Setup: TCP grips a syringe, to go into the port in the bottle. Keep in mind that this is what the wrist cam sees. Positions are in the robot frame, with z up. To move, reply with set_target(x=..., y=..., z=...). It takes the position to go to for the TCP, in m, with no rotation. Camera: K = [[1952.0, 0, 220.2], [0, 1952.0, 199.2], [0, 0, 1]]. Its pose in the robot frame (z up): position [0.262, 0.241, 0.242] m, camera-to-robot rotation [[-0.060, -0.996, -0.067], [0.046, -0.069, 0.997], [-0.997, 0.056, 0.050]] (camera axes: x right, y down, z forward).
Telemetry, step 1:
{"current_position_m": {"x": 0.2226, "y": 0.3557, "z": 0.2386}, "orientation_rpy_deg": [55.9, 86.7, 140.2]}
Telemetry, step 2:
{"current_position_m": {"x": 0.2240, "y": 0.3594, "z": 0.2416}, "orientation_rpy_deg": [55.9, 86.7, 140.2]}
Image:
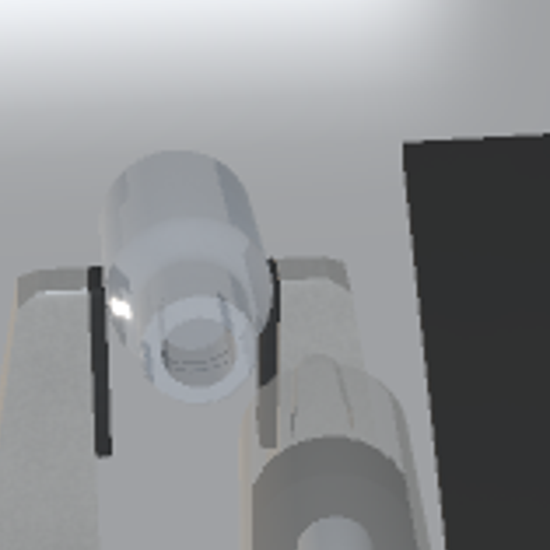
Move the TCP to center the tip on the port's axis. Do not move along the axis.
set_target(x=0.2165, y=0.3605, z=0.2506)
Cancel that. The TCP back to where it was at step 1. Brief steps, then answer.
Now at {"x": 0.2240, "y": 0.3594, "z": 0.2416}
Move by {"x": -0.0014, "y": -0.0037, "z": -0.0030}
x: 0.2240 - 0.0014 = 0.2226
y: 0.3594 - 0.0037 = 0.3557
z: 0.2416 - 0.0030 = 0.2386
=> set_target(x=0.2226, y=0.3557, z=0.2386)
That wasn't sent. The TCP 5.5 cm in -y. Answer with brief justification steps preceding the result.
Now at {"x": 0.2240, "y": 0.3594, "z": 0.2416}
Move by {"x": 0.0000, "y": -0.0550, "z": 0.0000}
x: 0.2240 + 0.0000 = 0.2240
y: 0.3594 - 0.0550 = 0.3044
z: 0.2416 + 0.0000 = 0.2416
=> set_target(x=0.2240, y=0.3044, z=0.2416)
